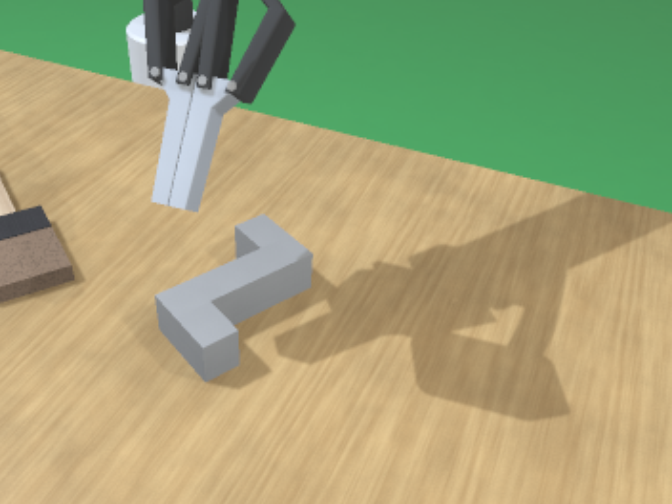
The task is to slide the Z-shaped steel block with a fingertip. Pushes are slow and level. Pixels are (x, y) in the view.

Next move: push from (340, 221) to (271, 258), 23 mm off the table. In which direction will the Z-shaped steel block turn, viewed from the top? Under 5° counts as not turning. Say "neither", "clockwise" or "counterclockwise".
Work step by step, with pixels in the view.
In the view, it goes mostly left.
The center of mass is at (237, 291). Projected to the push's height, it's at (236, 279).
The push's line passes through the center of mass.
Pushing left, through the center of mass, slides it with almost no turn.
Answer: neither
